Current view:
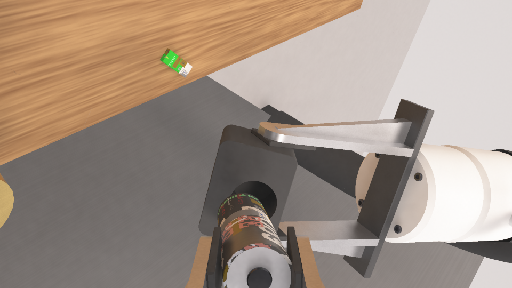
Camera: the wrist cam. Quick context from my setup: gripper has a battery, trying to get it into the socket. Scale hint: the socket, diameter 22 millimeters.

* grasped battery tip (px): (241, 215)
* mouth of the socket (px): (253, 203)
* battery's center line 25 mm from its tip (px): (245, 232)
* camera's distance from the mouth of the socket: 21.5 cm
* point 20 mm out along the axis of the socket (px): (253, 222)
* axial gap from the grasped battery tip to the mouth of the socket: 11.7 mm
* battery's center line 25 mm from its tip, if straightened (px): (239, 243)
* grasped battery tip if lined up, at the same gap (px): (253, 213)
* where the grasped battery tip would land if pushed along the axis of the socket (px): (241, 205)
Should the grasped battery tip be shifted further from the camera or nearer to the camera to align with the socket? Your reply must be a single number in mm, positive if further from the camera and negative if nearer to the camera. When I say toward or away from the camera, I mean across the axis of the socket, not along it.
-1.1
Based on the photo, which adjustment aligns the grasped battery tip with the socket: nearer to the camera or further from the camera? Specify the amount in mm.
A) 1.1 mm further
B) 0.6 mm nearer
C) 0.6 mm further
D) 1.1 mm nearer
D
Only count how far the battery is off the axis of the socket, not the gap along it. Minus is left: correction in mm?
5.4 mm
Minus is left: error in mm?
-5.4 mm
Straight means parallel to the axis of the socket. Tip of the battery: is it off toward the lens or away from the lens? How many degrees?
Away from the lens, 10.4°
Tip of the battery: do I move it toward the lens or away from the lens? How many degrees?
Toward the lens, 10.4°
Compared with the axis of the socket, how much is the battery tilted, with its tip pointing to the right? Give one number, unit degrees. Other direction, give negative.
-5.4
